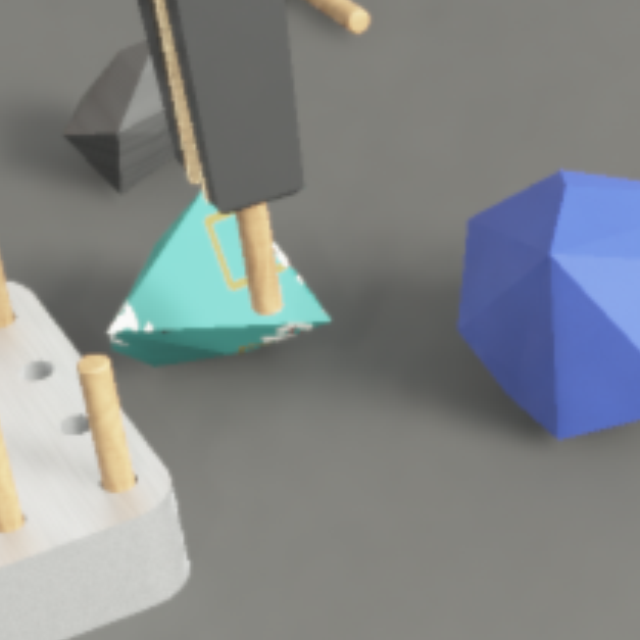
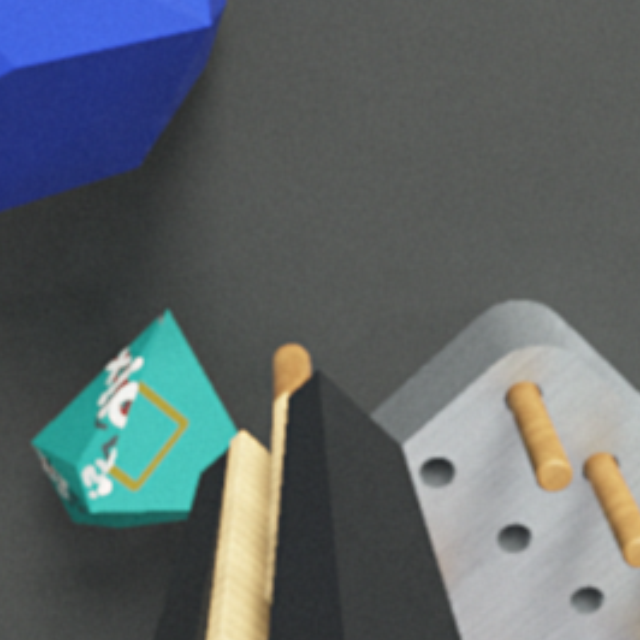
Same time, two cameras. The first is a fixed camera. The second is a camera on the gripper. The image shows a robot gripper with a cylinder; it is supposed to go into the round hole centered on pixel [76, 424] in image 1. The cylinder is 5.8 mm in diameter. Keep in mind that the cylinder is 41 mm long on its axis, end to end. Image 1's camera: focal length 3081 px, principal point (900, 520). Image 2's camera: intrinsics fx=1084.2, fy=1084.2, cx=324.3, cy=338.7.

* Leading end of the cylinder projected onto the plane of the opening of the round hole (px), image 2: (292, 327)
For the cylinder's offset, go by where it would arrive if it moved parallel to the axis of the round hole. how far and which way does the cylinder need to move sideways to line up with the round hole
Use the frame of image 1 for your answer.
38.6 mm left
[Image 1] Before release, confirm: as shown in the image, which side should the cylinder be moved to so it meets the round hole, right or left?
Left
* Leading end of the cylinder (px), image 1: (267, 307)
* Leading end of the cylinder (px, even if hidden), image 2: (291, 360)
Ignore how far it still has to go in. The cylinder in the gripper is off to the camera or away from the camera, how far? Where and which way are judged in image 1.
Away from the camera, 7.9 mm.
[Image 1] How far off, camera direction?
7.9 mm too far from the camera.
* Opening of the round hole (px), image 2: (437, 472)
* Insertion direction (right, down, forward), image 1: [0.02, 0.79, 0.62]
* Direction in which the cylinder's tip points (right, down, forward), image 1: [0.01, 0.77, 0.64]
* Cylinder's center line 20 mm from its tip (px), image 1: (252, 220)
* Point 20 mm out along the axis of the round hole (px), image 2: (450, 536)
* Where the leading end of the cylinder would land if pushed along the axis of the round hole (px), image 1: (277, 364)
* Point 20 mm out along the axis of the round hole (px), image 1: (56, 336)
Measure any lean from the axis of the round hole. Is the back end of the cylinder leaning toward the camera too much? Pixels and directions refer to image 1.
Yes
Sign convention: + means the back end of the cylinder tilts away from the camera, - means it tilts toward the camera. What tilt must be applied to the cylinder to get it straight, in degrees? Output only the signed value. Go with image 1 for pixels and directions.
+2
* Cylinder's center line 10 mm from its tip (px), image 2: (292, 387)
